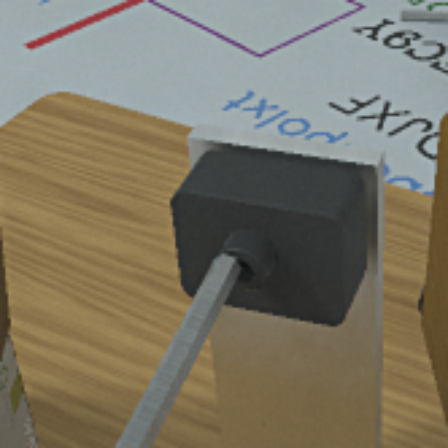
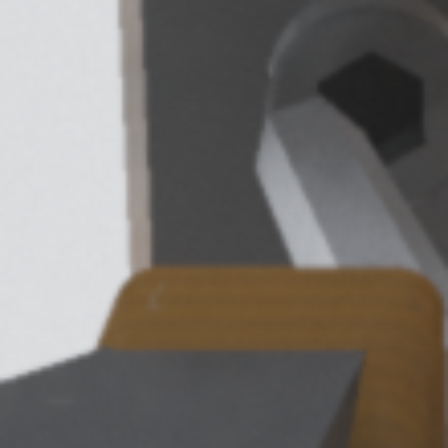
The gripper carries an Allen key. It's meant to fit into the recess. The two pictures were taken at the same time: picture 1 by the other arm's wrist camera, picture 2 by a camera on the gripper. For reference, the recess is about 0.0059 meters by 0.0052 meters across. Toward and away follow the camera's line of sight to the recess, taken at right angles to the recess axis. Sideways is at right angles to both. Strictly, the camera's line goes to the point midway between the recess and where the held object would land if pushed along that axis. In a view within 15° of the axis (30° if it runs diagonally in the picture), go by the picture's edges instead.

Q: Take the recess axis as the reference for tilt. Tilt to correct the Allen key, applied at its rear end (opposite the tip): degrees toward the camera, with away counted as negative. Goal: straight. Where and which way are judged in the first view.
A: 5°

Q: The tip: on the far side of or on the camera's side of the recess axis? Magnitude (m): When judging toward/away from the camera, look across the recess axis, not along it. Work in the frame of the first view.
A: camera's side, 0.0021 m

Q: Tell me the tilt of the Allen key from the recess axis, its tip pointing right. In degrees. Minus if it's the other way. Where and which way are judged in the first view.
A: -3

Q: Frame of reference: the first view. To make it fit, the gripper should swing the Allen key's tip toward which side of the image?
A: Right

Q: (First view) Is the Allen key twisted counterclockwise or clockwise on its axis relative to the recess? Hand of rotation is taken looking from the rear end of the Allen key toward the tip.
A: clockwise

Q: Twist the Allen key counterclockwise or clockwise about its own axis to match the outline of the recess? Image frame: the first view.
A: counterclockwise

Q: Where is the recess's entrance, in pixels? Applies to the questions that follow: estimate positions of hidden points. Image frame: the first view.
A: (240, 271)

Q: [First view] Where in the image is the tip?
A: (228, 262)

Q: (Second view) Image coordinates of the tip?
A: (308, 149)

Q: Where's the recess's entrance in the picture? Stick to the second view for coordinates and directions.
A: (372, 112)

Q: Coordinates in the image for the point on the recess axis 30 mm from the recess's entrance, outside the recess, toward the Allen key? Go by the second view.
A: (384, 264)

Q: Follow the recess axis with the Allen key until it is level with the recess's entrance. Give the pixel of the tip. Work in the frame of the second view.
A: (309, 141)

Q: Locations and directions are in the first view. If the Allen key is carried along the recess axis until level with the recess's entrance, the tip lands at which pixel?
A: (232, 257)
